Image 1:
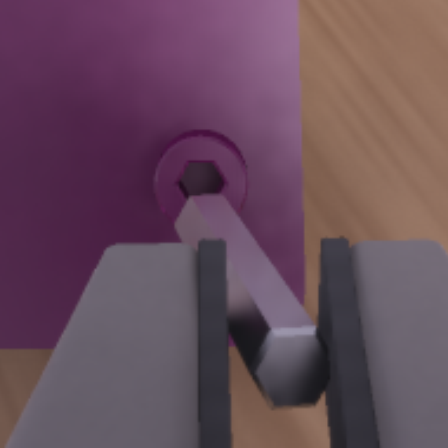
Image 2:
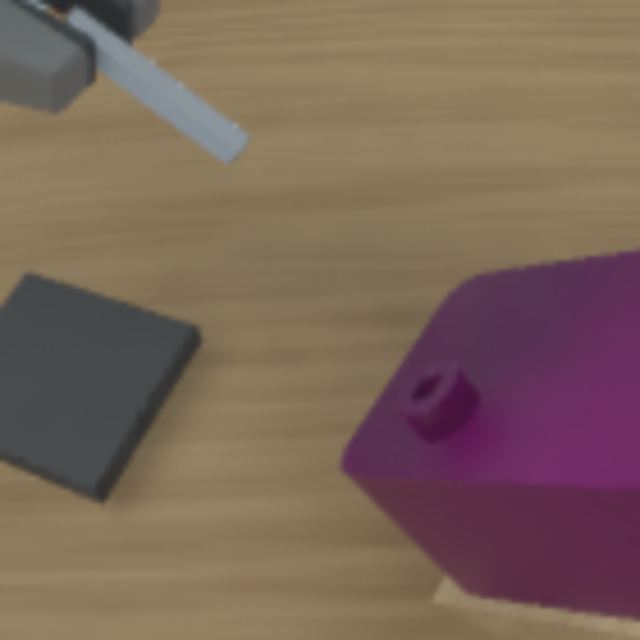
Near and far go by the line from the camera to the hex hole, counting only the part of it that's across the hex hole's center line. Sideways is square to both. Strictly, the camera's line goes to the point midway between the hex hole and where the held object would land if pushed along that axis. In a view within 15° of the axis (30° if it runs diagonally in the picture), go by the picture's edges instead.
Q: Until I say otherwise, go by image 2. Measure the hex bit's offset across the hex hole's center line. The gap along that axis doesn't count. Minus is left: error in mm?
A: 2.2 mm

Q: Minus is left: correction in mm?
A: -2.2 mm

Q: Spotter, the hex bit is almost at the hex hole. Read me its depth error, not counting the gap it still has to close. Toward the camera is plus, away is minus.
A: +5.1 mm

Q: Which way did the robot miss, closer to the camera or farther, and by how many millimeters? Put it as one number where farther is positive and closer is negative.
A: -5.1 mm

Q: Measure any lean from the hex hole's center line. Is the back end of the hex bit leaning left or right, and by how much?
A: Left, 12°

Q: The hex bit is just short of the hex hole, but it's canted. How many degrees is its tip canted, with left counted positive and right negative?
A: -12°

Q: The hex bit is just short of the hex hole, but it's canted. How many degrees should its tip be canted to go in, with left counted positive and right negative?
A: +12°
